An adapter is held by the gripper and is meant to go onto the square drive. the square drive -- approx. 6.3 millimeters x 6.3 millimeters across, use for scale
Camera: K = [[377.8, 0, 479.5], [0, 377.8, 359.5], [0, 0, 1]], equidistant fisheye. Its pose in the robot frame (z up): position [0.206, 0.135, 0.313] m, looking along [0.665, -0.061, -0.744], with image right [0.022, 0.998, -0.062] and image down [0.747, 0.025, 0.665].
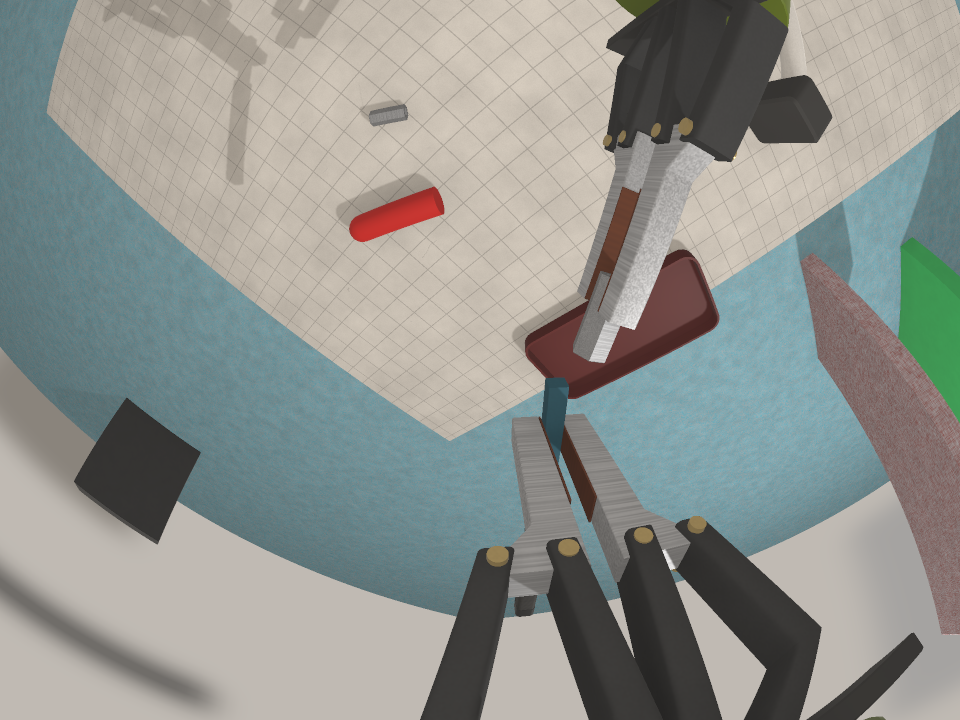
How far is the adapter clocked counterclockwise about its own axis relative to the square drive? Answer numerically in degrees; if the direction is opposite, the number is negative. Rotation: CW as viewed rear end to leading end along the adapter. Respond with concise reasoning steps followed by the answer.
Across its leading end, its midline runs from [573, 352] to [602, 356]
Matched to the square drive, that would run from [571, 350] to [603, 358]
So it's rolled about 12° counterclockwise
Final answer: 12
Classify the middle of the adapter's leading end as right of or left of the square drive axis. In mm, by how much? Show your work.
Leading end at [588, 354], square drive at [557, 382]
Gap along the axis ≈ 2.2 mm
Pushed straight on, it lands at [587, 360]
Its miss has a component of 27.4 px right
Scale that way ≈ 2.99 px/mm
Offset = 27.4 / 2.99 = 9.2 mm
Final answer: right, 9.2 mm
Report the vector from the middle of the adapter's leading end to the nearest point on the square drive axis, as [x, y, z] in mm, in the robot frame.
[-4.7, -12.9, 16.2]
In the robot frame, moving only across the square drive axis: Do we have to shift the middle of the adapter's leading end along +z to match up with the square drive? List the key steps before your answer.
Move right ≈ -9.1 mm, along [-0.06, 0.98, 0.20]
Move farther from the camera ≈ -19.1 mm, along [0.27, 0.21, -0.94]
z: -9.1 × 0.2 + -19.1 × -0.94 = 16.1 mm
Final answer: yes
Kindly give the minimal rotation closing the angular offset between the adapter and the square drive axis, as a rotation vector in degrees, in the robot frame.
[-4, 1, 15]
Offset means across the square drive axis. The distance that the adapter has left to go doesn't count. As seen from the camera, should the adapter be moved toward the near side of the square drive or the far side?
near
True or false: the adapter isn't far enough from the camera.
False
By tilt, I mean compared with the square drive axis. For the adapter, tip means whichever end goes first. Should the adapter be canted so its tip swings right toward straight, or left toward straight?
Right
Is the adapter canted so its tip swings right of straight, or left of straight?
Left
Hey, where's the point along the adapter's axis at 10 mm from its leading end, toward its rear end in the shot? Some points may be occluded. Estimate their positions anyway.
[598, 328]
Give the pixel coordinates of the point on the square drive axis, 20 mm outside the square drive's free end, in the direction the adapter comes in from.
[562, 321]
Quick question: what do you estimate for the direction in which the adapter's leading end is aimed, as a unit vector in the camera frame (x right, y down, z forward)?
[-0.26, 0.87, 0.42]
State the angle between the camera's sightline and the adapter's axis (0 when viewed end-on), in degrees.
71°
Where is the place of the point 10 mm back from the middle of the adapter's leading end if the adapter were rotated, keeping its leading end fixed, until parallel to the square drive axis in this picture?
[591, 327]
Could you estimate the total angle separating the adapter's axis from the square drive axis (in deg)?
15°
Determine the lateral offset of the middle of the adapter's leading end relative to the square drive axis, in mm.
21.2 mm
